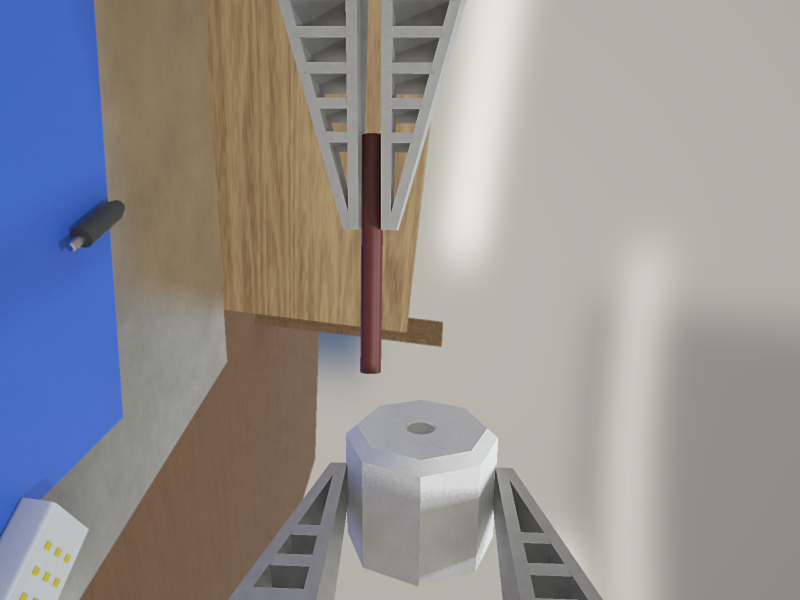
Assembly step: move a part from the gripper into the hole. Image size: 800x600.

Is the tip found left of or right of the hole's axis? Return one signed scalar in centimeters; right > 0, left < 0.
-1.2
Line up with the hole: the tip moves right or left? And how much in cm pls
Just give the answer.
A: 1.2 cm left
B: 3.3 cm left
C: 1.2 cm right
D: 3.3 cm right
C
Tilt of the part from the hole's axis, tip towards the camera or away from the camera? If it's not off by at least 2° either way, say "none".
Towards
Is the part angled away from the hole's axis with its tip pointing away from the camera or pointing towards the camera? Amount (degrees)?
Towards, 7.5°
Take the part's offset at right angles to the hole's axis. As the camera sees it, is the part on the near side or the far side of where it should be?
the far side
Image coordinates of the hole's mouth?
(420, 427)
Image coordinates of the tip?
(370, 371)
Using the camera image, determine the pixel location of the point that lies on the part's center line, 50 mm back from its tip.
(372, 171)
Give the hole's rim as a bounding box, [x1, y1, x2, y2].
[406, 420, 434, 433]
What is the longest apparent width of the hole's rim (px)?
27 px
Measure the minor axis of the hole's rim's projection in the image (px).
13 px
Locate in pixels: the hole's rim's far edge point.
(420, 420)
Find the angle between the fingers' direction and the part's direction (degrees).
0.0°
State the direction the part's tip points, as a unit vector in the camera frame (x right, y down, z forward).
[-0.02, 0.99, 0.12]
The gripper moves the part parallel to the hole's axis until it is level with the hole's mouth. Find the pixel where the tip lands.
(370, 381)
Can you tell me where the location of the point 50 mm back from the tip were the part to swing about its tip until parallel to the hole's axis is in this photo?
(369, 170)
